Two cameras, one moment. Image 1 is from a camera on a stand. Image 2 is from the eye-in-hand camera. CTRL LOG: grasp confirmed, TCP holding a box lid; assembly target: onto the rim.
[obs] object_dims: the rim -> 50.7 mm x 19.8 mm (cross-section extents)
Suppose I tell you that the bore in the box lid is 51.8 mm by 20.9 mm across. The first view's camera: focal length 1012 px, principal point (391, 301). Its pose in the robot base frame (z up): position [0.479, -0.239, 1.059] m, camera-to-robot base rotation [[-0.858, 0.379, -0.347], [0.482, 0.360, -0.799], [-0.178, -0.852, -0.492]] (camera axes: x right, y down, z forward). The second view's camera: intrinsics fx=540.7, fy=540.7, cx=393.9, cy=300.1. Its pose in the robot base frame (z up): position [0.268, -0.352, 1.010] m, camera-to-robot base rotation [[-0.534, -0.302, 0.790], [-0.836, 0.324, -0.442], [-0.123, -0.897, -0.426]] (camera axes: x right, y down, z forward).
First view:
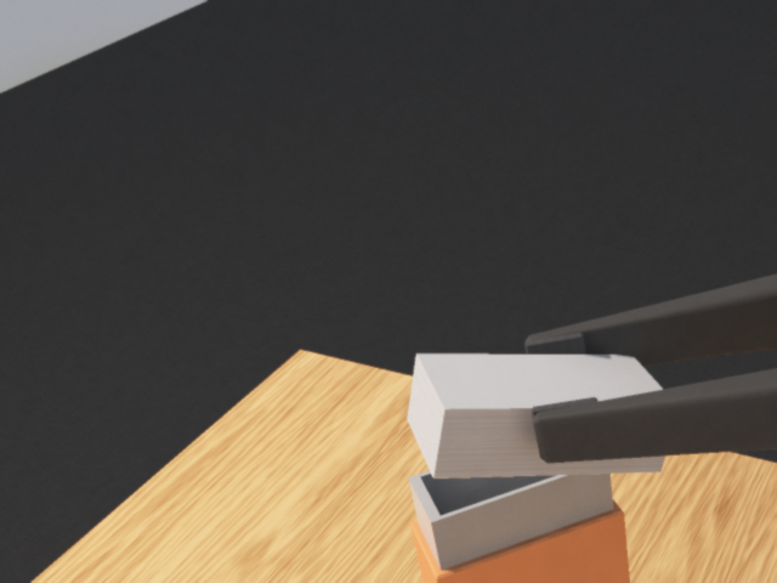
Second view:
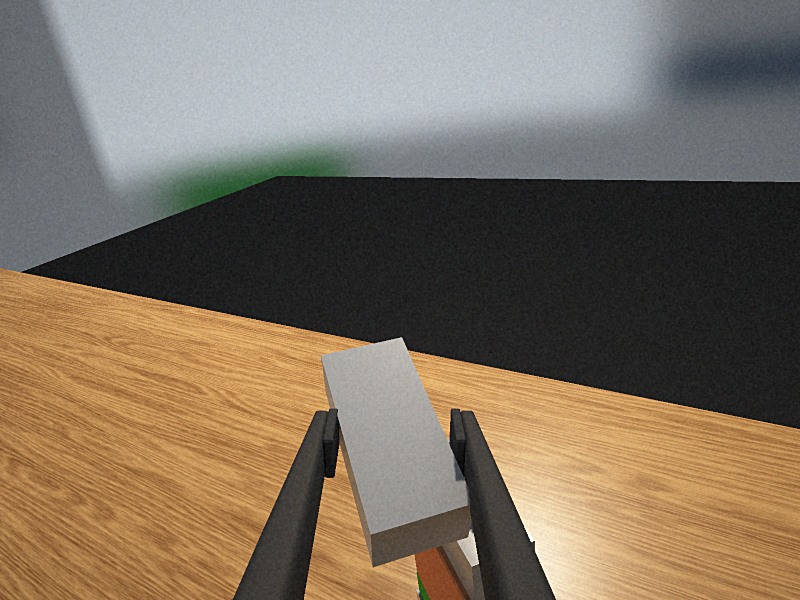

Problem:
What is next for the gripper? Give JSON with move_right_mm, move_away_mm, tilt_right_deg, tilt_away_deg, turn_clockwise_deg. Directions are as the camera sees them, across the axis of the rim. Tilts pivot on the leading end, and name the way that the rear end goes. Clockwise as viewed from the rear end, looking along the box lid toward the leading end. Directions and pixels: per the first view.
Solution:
{"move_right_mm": -7.1, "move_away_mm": 20.9, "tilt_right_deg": -17, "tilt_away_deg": -6, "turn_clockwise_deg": -4}
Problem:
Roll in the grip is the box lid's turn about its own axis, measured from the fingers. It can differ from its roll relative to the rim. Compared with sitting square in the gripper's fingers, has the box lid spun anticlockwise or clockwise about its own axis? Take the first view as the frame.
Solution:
Anticlockwise
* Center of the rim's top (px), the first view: (507, 469)
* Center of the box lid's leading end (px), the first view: (531, 445)
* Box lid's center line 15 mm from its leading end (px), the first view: (542, 391)
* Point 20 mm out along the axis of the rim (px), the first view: (497, 410)
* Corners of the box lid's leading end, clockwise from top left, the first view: (406, 419), (616, 417), (660, 473), (433, 479)
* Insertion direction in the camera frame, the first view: [0.18, 0.85, 0.49]
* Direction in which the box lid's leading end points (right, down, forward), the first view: [-0.12, 0.91, 0.41]
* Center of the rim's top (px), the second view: (463, 491)
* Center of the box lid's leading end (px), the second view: (389, 457)
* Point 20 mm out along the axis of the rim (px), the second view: (458, 442)
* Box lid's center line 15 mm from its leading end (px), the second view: (388, 427)
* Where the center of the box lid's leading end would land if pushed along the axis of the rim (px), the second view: (398, 517)
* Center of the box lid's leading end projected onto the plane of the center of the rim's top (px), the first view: (542, 519)
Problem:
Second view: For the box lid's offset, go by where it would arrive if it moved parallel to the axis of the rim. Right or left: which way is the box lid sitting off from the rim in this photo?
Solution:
left
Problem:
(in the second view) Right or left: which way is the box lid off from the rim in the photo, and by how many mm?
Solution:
Left, 20.8 mm
